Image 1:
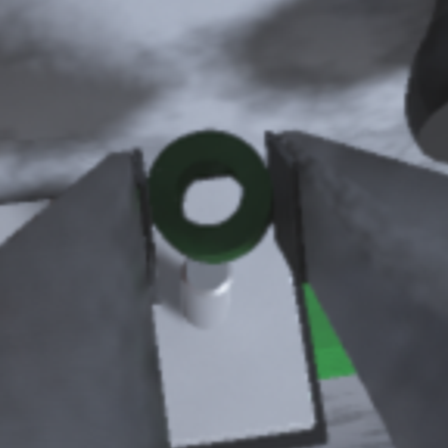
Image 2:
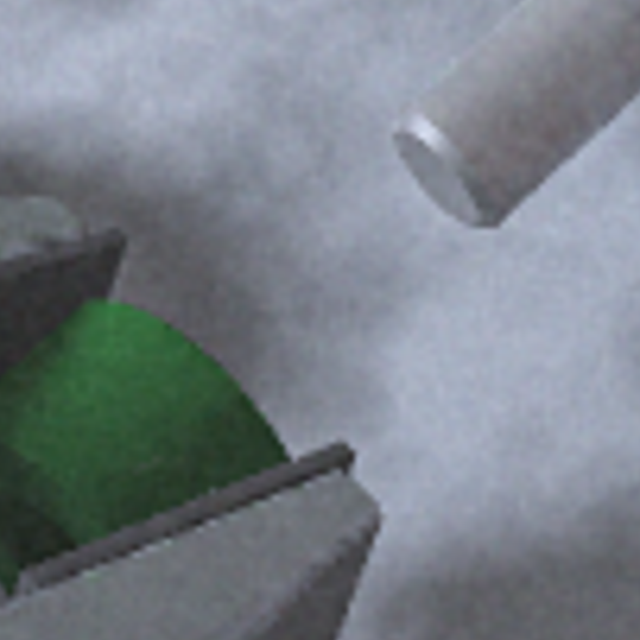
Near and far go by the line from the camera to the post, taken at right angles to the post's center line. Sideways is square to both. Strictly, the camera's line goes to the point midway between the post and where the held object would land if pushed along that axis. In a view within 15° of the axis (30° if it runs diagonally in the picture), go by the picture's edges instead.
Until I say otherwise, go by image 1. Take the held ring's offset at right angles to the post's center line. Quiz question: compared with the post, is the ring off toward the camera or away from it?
Away from it

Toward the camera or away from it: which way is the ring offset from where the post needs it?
Away

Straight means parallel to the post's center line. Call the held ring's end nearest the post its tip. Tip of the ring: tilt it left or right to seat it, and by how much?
Left by 6°

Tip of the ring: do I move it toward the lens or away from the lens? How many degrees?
Toward the lens, 10°
